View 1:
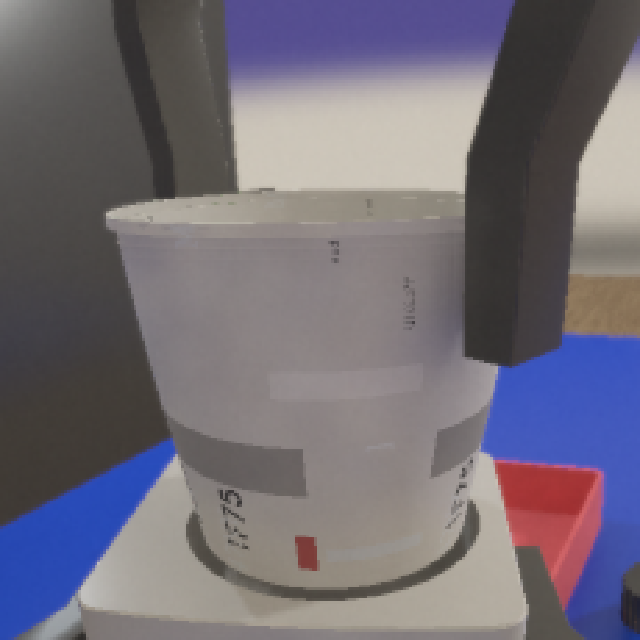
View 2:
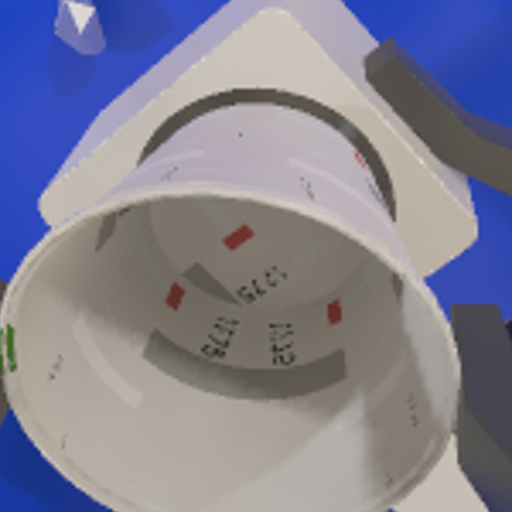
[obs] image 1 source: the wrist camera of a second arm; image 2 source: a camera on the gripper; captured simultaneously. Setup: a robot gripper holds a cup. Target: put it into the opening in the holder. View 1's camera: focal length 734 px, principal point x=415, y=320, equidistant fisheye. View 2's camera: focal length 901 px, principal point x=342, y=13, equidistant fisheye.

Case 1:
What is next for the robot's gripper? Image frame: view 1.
It's lined up and straight, so push it straight in.
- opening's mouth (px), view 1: x=332, y=517
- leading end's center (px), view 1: x=332, y=516
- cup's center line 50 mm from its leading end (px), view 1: x=323, y=277
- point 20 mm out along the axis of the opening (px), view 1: x=328, y=428
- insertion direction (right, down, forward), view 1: [0.00, 0.97, 0.23]
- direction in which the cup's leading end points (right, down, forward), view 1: [0.00, 0.97, 0.23]
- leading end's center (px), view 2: x=261, y=213
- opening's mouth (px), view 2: x=261, y=212
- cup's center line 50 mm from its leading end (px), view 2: x=233, y=345
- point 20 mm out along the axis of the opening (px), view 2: x=251, y=258
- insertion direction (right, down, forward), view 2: [0.02, -0.27, 0.96]
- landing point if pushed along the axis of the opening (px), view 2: x=261, y=212
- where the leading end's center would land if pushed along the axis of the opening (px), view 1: x=332, y=517
